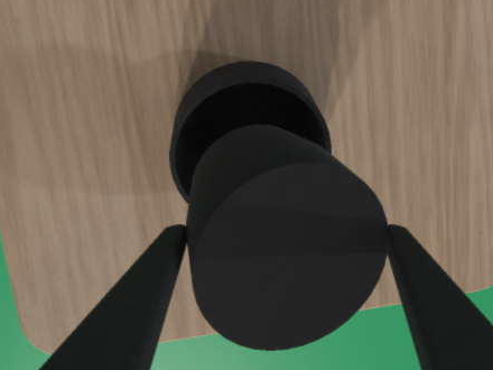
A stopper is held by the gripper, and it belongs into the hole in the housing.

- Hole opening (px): [251, 155]
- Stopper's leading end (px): [253, 183]
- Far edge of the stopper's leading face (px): [262, 237]
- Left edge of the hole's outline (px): [176, 169]
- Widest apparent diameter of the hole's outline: 152 px
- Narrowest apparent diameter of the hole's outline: 139 px
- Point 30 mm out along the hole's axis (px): [264, 229]
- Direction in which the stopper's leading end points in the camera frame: [-0.30, -0.21, 0.93]
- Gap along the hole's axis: 4 mm
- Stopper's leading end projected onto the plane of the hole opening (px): [252, 175]
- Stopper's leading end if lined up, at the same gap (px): [253, 163]
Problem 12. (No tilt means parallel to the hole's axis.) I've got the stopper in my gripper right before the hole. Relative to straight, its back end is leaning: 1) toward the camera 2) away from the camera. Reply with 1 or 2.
2
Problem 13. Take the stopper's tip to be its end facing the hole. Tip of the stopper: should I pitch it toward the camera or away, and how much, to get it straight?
Away, 2°
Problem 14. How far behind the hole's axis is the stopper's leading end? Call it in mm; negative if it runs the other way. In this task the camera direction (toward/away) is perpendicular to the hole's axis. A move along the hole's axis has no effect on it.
5
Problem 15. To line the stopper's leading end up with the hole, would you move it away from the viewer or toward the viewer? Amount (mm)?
Toward, 5 mm
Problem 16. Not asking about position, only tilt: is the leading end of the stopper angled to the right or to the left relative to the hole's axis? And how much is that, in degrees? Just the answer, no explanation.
Left, 10°
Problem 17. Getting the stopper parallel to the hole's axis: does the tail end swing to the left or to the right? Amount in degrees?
Left, 10°
